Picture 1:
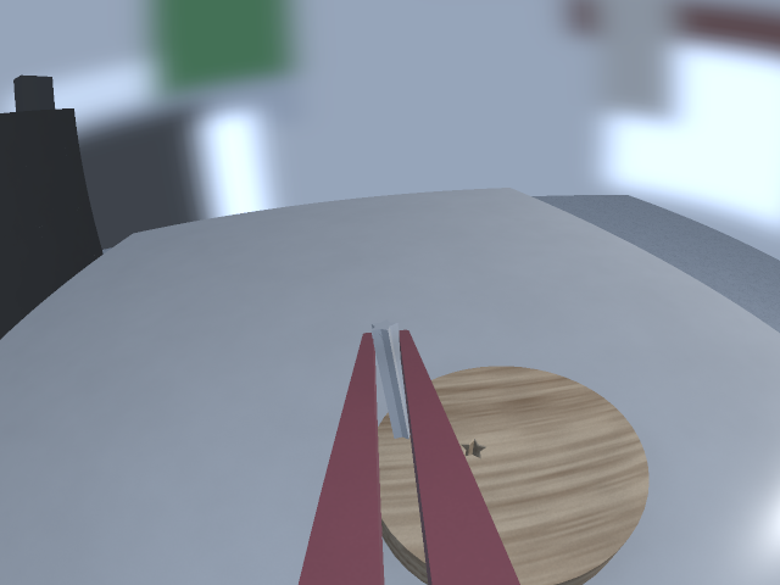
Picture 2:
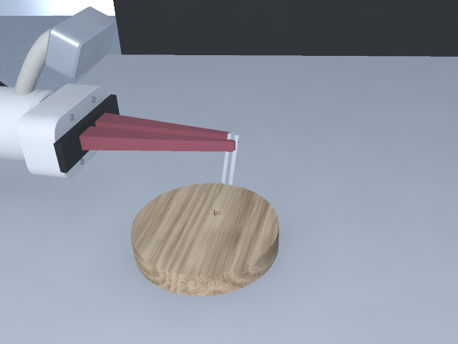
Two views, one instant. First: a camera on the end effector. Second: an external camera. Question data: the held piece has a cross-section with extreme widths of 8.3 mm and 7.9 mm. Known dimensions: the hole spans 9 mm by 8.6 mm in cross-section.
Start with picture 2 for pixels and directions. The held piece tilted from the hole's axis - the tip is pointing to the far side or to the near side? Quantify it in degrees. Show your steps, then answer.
If it were straight, the held piece would be seen about 57° from end-on
It's seen about 61° from end-on
Its back end leans 61 - 57 = 4° to the far side, so its tip points to the near side
Answer: Near side, 4 deg
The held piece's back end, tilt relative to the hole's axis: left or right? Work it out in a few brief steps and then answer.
Tip at (227, 182)
30 mm back along its center line: (231, 147)
If it were straight, that would be at (225, 148)
The difference has a component of 6.4 px right
At about 1.36 px/mm, that's 6.4 / 1.36 = 4.7 mm
Its back end leans asin(4.7 / 30) = 9° that way, so its tip points left
Answer: Right
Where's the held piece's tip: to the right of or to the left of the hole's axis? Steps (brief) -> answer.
Tip at (227, 182), hole at (216, 212)
Gap along the axis ≈ 10.5 mm
Pushed straight in, it lands at (227, 194)
Its miss has a component of 12.0 px right
Scale that way ≈ 1.32 px/mm
Offset = 12.0 / 1.32 = 9.1 mm
Answer: Right
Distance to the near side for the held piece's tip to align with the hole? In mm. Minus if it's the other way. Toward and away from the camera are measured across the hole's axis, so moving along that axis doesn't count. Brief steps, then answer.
Picture 2: tip at (227, 182), hole at (216, 212)
Picture 1: tip at (404, 432), hole at (473, 448)
Let g be the gap along the axis, d the offset away from picture 2's camera, and s the offset to the right in picture 2
s ≈ 9.1 mm
In picture 2 it looks 21.9 mm out along the axis: 0.81 g + 0.59 d - 0.01 s = 21.9
In picture 1 it looks 2.7 mm out along the axis: 0.65 g - 0.43 d + 0.63 s = 2.7
Solving: g = 10.5 mm, d = 22.9 mm
Answer: 22.9
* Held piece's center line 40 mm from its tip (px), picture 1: (383, 328)
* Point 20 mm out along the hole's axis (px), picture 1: (477, 410)
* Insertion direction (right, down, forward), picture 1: [0.06, 0.90, 0.44]
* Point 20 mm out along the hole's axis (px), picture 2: (215, 189)
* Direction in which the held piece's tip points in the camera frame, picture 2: [-0.12, 0.88, 0.46]
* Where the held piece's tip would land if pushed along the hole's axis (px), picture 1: (405, 451)
